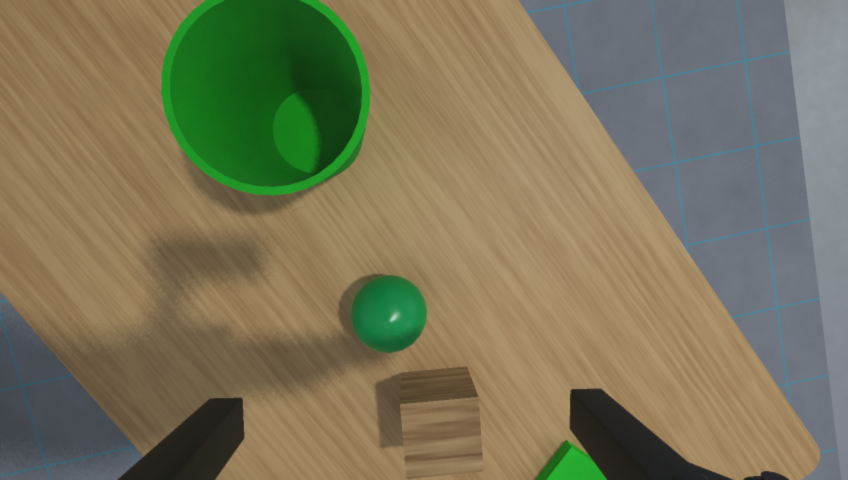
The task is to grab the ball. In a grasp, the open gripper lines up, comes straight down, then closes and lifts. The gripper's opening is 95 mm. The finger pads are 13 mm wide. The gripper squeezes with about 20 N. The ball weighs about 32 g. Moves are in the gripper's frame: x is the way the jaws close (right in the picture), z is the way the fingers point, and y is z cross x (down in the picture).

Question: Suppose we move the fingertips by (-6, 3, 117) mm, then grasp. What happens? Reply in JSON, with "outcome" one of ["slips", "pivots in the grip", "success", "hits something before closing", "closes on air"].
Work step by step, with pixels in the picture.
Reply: Open fingertips: (313, 318) and (479, 315)
Their height above the table: 39 mm
Way in: clear.
The fingers overlap it by 8 mm from their tips.
They meet a corner or a slope.
That's too steep for friction to hold.
Answer: {"outcome": "slips"}
